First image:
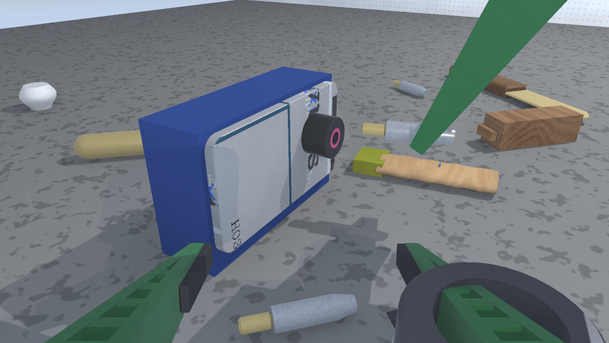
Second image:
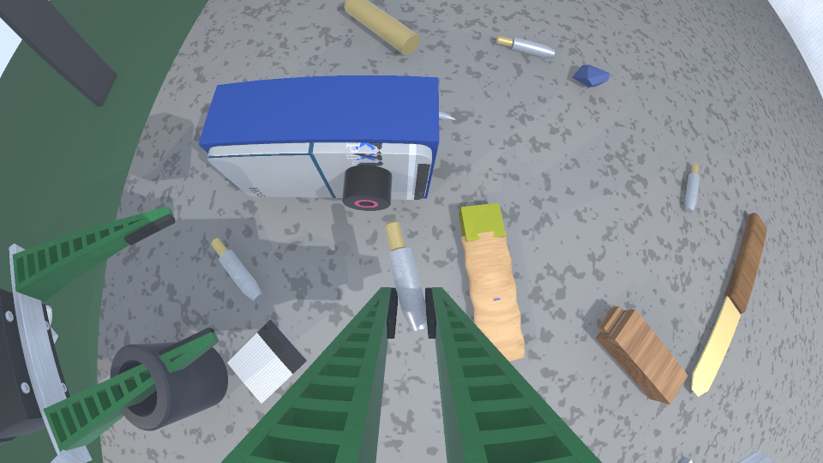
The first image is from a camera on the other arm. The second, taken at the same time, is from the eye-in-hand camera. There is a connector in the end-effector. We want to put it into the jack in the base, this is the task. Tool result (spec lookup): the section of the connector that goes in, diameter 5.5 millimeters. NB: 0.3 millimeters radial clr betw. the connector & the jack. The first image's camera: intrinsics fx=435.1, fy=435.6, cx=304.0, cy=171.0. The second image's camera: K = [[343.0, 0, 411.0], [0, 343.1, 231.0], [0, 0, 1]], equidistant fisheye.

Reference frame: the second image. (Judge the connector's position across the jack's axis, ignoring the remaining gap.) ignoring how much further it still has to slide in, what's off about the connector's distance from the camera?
it's too close

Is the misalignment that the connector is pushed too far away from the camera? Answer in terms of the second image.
No

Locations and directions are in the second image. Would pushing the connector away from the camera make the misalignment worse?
No

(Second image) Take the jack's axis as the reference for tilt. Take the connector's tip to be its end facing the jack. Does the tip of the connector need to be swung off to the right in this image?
Yes.

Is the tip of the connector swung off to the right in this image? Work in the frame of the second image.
No.

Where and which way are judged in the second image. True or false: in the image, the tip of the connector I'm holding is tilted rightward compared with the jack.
False

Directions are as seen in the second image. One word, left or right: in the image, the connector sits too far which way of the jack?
right
